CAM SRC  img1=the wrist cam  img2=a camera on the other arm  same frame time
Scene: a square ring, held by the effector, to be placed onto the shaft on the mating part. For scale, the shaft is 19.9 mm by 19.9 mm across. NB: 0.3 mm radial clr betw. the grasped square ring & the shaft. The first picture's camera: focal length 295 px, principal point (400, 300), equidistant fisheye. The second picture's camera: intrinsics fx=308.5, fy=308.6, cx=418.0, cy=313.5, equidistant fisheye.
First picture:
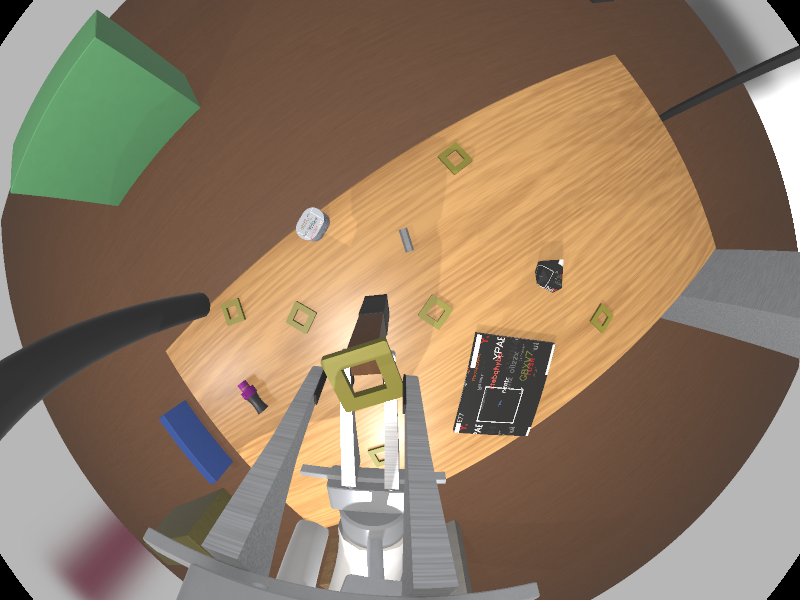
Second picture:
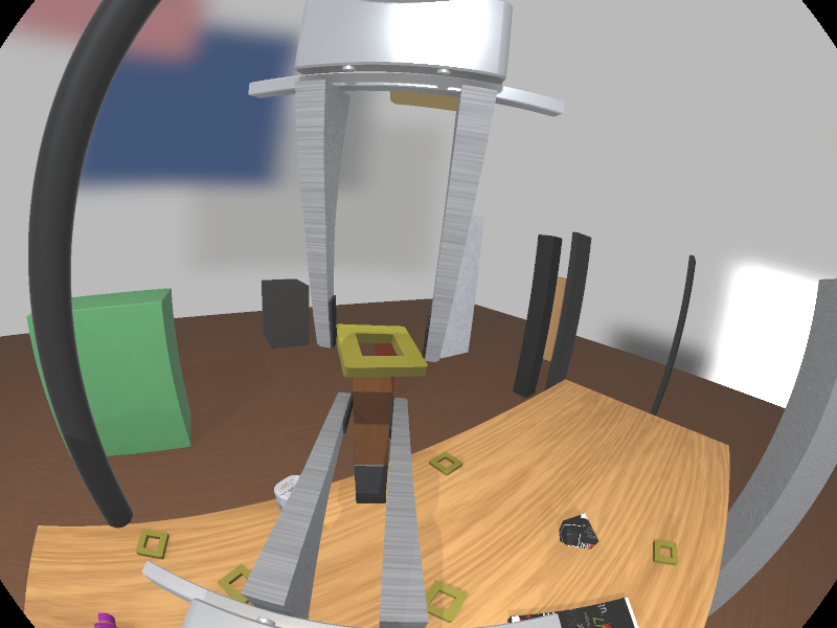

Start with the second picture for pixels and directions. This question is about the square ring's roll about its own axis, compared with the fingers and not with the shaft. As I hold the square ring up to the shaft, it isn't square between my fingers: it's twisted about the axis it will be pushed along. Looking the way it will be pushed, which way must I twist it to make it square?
Clockwise
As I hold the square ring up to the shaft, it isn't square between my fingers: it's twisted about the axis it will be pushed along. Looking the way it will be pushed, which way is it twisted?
Counterclockwise
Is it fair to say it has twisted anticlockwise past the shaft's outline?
Yes
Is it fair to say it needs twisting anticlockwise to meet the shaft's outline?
No
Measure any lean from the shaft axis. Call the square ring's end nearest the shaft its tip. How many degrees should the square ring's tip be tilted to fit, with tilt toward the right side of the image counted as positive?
6°
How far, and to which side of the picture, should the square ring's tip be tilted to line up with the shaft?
6° to the right
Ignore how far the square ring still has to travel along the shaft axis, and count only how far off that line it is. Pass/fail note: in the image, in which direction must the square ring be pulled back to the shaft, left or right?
Left
